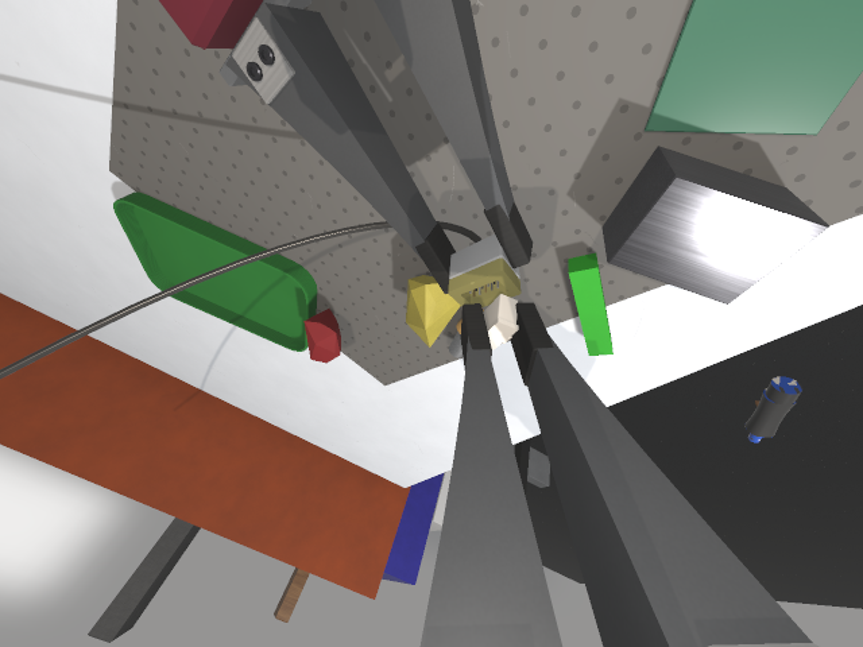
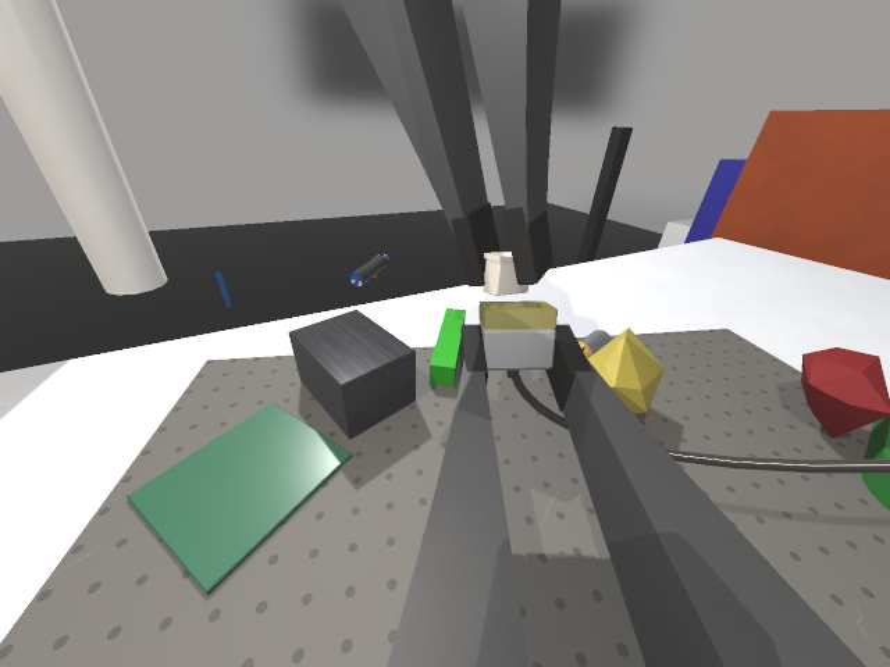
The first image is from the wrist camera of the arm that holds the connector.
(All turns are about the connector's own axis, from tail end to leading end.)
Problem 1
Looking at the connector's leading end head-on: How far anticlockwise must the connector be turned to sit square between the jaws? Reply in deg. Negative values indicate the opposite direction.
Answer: -20
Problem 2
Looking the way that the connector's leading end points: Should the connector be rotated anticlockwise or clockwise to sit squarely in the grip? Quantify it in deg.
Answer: Anticlockwise, 20 deg
